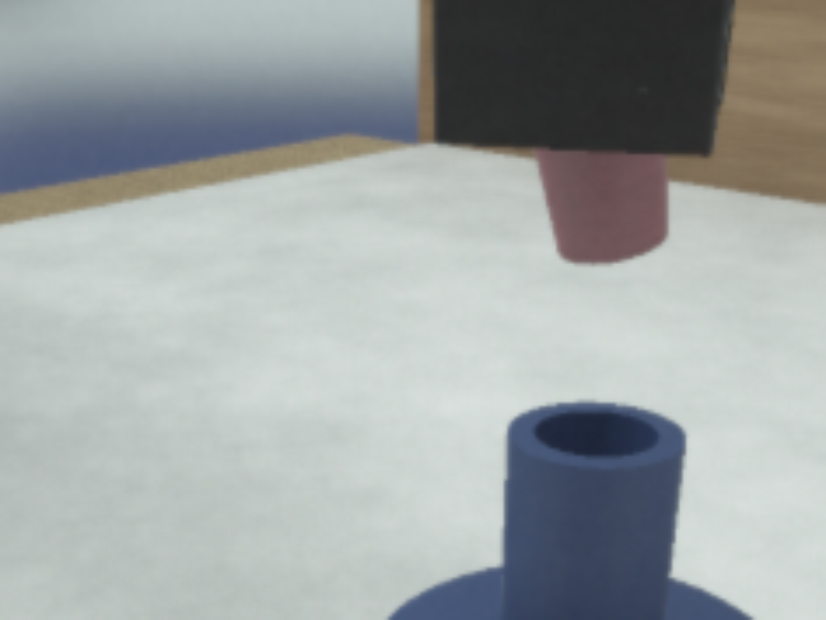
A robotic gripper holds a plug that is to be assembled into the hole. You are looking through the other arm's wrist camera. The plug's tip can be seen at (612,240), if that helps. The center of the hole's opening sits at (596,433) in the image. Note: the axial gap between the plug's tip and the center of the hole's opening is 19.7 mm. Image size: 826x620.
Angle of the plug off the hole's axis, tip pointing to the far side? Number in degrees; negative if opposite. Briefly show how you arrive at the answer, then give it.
If it were straight, the plug would be seen about 77° from end-on
It's seen about 68° from end-on
Its back end leans 77 - 68 = 9° to the near side, so its tip points to the far side
Answer: 9
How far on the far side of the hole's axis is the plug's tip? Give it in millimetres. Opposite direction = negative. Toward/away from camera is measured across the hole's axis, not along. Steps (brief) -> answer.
Tip at (612,240), hole at (596,433)
Gap along the axis ≈ 19.7 mm
Pushed straight in, it lands at (598,419)
Its miss has a component of 13.4 px to the far side
Scale that way ≈ 3.26 px/mm
Offset = 13.4 / 3.26 = 4.1 mm
Answer: 4.1
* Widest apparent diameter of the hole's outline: 125 px
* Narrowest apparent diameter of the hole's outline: 46 px
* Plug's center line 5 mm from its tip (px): (606,193)
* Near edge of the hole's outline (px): (594,457)
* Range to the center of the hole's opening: 14.0 cm
